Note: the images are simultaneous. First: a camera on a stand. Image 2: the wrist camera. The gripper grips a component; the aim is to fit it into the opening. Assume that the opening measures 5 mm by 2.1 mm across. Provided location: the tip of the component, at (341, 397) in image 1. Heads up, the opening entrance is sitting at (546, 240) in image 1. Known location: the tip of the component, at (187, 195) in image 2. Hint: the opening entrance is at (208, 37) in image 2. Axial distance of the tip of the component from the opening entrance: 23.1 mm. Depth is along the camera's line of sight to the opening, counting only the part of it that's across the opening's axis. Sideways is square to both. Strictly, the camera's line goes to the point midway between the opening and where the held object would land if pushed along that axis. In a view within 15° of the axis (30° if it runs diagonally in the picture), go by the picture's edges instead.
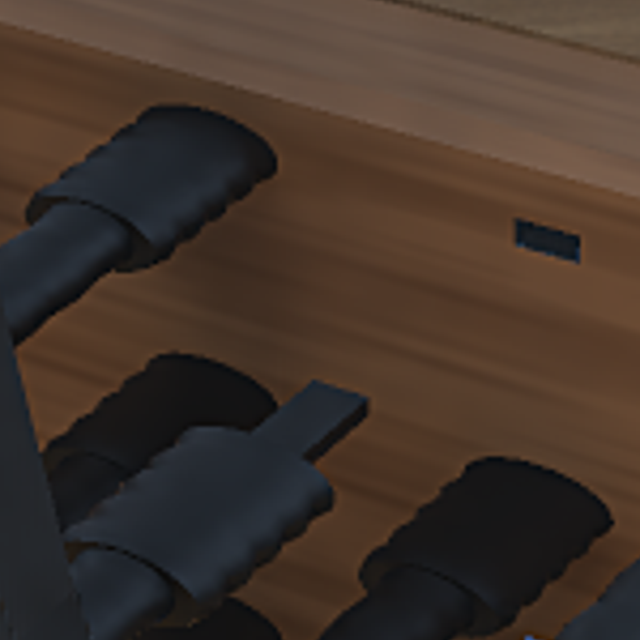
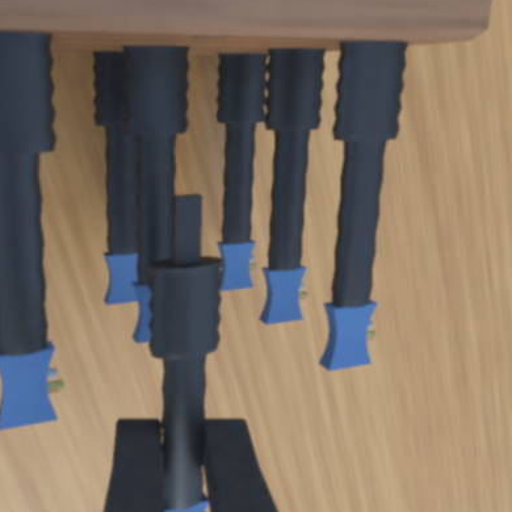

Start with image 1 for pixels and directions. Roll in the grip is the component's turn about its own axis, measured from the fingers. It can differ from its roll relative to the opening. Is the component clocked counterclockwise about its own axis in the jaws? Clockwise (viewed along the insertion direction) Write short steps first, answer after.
Across its leading end, its midline runs from (314, 388) to (369, 406)
Square in the fingers, that would run from (315, 397) to (368, 396)
So it's rolled about 19° clockwise
=> No

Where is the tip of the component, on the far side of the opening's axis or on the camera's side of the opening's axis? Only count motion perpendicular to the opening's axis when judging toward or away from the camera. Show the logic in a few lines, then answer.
Image 1: leading end at (341, 397), opening at (546, 240)
Image 2: leading end at (187, 195), opening at (208, 37)
Let g be the gap along the axis, d the offset away from image 1's camera, and s the offset downward in image 1
s ≈ -1.0 mm
In image 1 it looks 17.0 mm out along the axis: 0.66 g + 0.75 d = 17.0
In image 2 it looks 23.0 mm out along the axis: 1.0 g + 0.03 d + 0.06 s = 23.0
Solving: g = 23.0 mm, d = 2.4 mm
=> Far side
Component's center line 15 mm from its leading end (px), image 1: (219, 502)
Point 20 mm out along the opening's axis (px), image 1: (395, 370)
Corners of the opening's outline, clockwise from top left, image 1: (515, 219), (578, 236), (577, 262), (515, 244)
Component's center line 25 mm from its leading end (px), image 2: (184, 345)
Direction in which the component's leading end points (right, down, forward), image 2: [0.00, -0.97, -0.25]
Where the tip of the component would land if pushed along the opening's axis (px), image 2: (190, 37)
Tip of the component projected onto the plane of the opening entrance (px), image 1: (517, 247)
